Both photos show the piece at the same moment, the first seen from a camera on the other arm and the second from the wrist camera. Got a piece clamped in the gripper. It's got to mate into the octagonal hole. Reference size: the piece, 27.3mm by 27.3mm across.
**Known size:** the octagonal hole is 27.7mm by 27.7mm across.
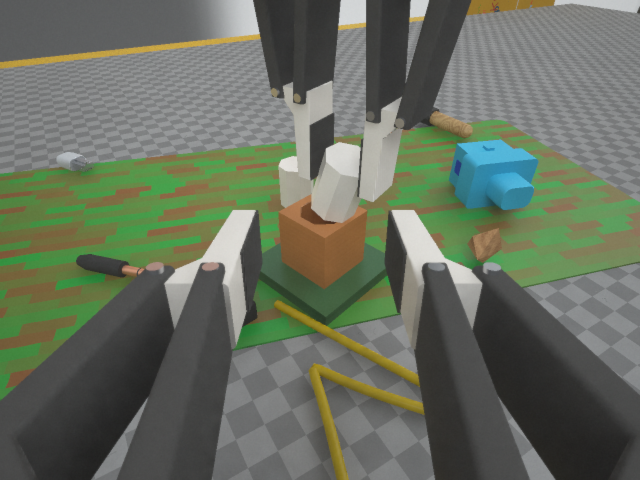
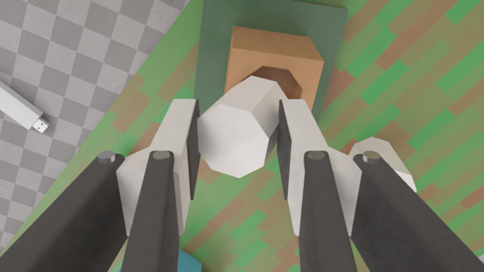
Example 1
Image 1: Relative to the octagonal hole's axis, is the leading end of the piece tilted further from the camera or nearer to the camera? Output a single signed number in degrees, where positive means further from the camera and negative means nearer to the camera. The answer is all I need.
13
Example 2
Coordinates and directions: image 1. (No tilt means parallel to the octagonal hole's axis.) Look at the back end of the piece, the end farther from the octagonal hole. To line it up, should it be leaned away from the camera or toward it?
Away
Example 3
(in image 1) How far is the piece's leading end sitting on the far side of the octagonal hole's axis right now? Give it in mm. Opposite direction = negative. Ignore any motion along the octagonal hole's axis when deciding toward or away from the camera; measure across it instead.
-0.6
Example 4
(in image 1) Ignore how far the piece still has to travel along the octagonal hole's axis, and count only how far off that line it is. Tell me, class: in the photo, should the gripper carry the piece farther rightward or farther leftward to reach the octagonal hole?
It should carry it farther leftward.
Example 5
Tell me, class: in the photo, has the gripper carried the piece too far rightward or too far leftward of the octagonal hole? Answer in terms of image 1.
It has carried it too far rightward.
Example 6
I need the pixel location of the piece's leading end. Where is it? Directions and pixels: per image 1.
(332, 205)
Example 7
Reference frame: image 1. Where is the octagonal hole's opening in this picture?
(323, 211)
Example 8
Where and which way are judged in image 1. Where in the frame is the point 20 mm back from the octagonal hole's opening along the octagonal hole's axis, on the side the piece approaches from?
(323, 183)
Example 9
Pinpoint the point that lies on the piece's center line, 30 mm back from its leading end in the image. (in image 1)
(346, 169)
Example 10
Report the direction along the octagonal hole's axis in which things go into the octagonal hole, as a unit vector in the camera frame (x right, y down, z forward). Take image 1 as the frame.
[-0.01, 0.78, 0.62]
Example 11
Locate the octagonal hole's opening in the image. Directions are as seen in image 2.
(269, 97)
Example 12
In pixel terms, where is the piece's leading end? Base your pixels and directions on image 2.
(258, 107)
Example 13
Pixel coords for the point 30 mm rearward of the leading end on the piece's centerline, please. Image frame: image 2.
(236, 134)
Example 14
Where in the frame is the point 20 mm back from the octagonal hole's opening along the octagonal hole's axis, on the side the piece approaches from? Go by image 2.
(273, 116)
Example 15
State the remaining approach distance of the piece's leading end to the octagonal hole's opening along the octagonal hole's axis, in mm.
4.9 mm
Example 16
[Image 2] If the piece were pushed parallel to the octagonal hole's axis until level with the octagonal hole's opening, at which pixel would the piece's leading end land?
(258, 103)
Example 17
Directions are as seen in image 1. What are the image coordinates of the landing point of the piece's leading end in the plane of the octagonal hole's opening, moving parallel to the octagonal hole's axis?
(332, 211)
